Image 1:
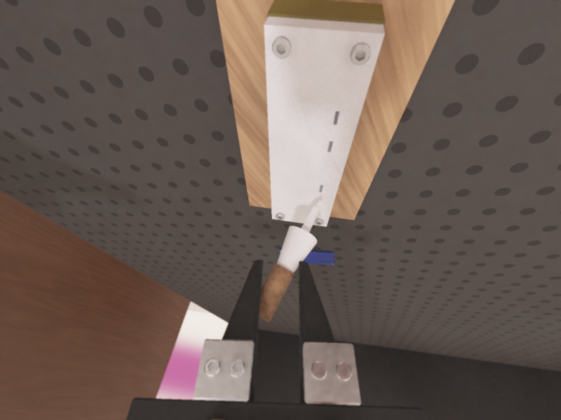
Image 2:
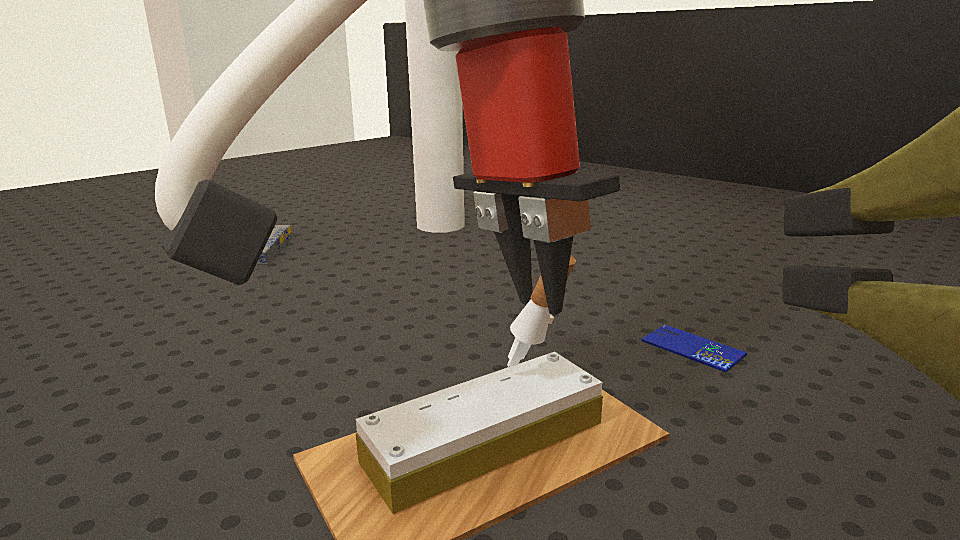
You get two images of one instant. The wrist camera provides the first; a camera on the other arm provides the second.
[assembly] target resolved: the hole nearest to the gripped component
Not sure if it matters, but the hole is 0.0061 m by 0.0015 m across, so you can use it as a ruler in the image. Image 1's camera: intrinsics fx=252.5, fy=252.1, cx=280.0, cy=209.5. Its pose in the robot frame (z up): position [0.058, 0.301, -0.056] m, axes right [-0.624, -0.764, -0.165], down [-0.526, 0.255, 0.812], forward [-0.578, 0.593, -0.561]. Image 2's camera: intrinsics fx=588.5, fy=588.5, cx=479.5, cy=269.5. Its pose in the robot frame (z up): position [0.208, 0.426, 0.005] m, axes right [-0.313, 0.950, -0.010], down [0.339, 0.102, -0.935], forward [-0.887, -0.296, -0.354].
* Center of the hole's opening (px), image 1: (321, 188)
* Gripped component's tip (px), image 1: (320, 202)
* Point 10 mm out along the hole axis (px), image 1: (319, 203)
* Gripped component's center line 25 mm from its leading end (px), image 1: (298, 243)
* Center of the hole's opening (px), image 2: (505, 379)
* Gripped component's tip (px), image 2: (512, 365)
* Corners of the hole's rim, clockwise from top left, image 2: (499, 380), (510, 376), (512, 378), (501, 381)
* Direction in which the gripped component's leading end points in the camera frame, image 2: [-0.32, 0.80, 0.50]
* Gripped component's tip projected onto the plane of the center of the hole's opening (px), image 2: (512, 376)
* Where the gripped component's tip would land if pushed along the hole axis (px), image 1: (321, 193)
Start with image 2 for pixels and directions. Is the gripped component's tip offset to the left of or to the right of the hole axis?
Right
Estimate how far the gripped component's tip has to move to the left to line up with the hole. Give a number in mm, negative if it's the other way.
3
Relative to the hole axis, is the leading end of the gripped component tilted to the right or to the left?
Left
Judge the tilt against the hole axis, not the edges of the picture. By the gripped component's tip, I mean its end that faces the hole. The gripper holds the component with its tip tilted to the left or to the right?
The tip is tilted to the left.
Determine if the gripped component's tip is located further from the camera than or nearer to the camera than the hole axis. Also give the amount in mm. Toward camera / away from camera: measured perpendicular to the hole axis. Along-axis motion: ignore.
Further, 3 mm
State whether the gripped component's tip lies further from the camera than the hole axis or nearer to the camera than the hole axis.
Further
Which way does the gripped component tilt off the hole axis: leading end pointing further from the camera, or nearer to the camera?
Further
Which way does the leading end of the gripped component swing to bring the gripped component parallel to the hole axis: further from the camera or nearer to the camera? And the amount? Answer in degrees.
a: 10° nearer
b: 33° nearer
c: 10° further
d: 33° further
a
